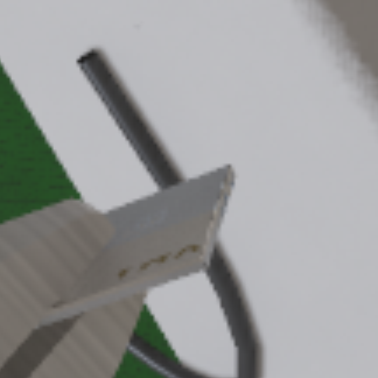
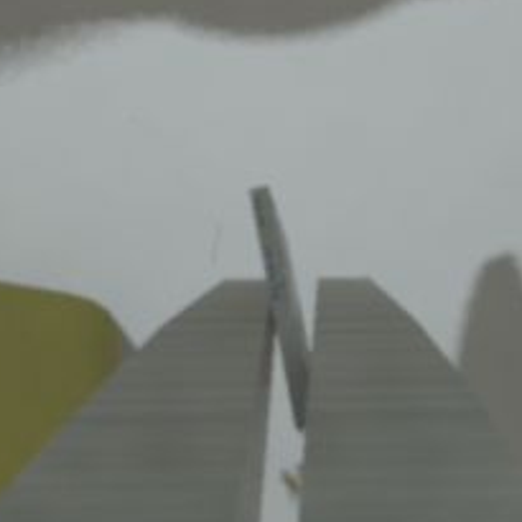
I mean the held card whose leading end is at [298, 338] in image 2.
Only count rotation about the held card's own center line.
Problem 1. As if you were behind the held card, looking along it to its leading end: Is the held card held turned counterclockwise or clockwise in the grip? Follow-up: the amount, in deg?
Counterclockwise, 12 deg
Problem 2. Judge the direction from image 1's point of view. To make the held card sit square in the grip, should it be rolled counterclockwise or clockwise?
Counterclockwise
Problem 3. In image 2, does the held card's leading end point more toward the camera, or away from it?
Away
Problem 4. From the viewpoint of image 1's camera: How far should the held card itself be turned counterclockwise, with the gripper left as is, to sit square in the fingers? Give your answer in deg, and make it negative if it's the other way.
+12
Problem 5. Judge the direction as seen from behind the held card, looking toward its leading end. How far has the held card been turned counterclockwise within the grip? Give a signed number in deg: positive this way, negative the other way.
+12
